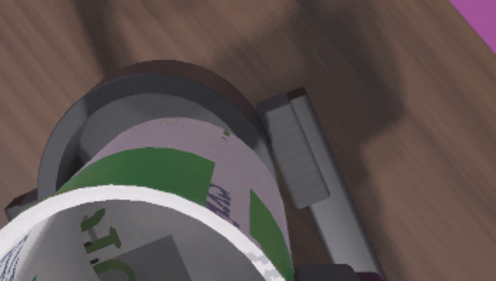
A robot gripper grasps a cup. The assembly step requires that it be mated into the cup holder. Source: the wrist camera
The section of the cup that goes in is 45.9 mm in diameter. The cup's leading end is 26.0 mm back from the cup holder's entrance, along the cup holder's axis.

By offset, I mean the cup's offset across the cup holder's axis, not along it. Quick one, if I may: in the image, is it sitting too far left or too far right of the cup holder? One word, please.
right

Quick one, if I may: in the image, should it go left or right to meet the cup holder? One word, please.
left
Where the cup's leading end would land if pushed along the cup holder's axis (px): (187, 188)
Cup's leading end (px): (179, 223)
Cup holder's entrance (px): (155, 195)
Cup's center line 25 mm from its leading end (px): (163, 267)

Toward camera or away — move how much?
4.4 mm away from the camera.

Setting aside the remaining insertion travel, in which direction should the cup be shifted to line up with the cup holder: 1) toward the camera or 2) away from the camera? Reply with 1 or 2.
2

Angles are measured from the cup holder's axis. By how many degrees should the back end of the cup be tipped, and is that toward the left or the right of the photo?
2°, toward the right.

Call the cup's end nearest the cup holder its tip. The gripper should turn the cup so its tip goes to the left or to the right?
So the tip goes to the left.
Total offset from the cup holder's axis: 8.4 mm
